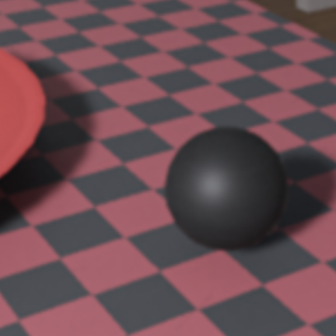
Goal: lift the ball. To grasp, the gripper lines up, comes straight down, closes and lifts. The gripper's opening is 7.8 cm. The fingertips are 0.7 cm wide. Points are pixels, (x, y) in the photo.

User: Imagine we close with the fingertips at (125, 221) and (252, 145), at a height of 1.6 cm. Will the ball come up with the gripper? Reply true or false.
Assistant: false
